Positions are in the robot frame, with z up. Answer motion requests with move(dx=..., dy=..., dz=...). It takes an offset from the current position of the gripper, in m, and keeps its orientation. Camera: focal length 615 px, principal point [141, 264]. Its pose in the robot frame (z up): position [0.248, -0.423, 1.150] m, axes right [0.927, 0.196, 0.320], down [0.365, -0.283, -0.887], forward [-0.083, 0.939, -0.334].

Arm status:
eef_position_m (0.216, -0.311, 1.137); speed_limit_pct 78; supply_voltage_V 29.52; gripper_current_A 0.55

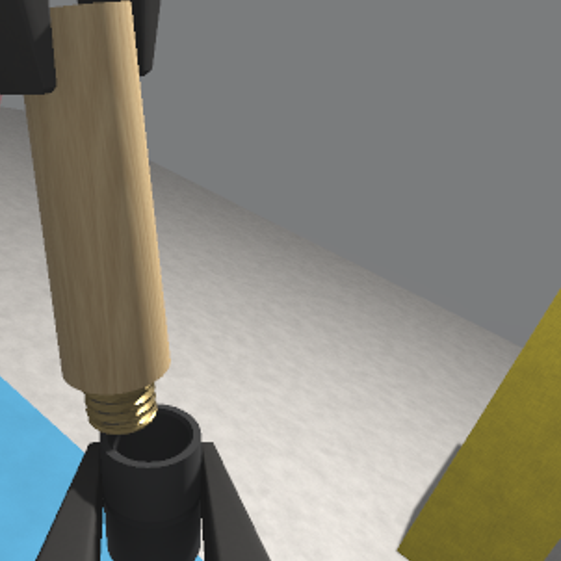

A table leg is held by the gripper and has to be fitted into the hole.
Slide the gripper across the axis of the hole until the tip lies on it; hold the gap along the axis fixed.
move(dx=0.007, dy=-0.004, dz=0.002)
